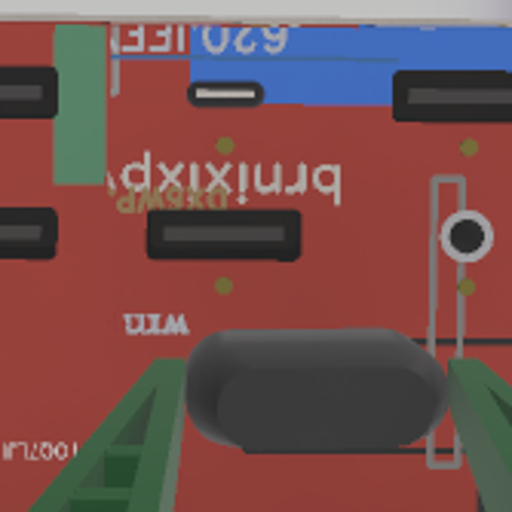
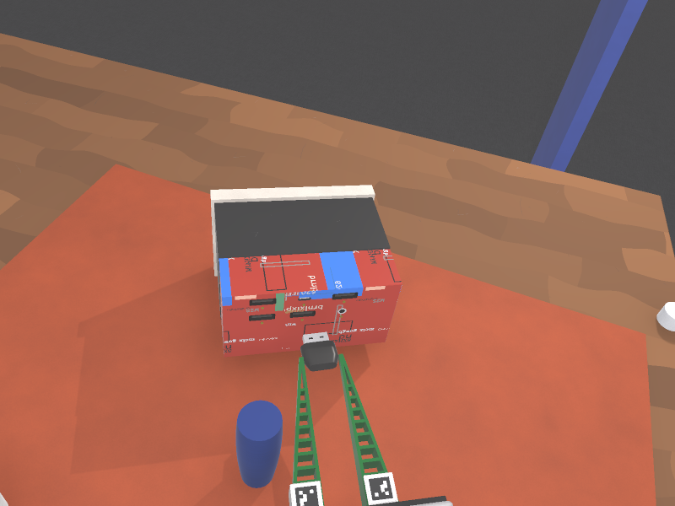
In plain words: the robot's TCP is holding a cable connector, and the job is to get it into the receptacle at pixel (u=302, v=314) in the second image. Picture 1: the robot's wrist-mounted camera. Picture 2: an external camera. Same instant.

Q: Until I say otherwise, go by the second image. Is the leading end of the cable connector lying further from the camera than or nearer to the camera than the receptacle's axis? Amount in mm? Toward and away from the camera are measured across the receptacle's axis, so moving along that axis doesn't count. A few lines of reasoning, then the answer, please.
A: Tip at (314, 335), receptacle at (302, 314)
Gap along the axis ≈ 10.3 mm
Pushed straight in, it lands at (312, 323)
Its miss has a component of 11.4 px further from the camera
Scale that way ≈ 0.87 px/mm
Offset = 11.4 / 0.87 = 13.1 mm
=> further, 13.1 mm
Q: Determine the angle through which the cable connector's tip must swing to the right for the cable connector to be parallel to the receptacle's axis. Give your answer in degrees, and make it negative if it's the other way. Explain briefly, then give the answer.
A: Tip at (314, 335)
20 mm back along its center line: (320, 358)
If it were straight, that would be at (319, 359)
The difference has a component of 1.4 px to the right
At about 1.5 px/mm, that's 1.4 / 1.5 = 0.9 mm
Its tail end leans asin(0.9 / 20) = 3° that way, so its tip points to the left
=> 3
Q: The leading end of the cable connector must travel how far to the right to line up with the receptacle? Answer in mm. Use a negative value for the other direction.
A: -5.1
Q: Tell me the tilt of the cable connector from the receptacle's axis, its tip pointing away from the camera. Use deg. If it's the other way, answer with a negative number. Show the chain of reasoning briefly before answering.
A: Tip at (314, 335)
20 mm back along its center line: (320, 358)
If it were straight, that would be at (319, 359)
The difference has a component of 1.3 px nearer to the camera
At about 0.83 px/mm, that's 1.3 / 0.83 = 1.6 mm
Its tail end leans asin(1.6 / 20) = 5° that way, so its tip points further from the camera
=> 5
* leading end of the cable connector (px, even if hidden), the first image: (296, 358)
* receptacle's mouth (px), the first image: (224, 234)
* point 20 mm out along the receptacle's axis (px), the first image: (226, 264)
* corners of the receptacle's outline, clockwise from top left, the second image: (290, 312), (315, 310), (315, 315), (289, 317)
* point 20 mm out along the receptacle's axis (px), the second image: (307, 337)
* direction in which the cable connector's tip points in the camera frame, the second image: [-0.23, -0.65, 0.73]
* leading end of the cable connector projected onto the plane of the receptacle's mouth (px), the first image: (290, 336)
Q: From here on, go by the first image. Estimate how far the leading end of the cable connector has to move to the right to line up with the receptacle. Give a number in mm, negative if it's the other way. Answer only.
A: -7.5
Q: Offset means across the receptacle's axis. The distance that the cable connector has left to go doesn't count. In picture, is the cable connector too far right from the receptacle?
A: Yes
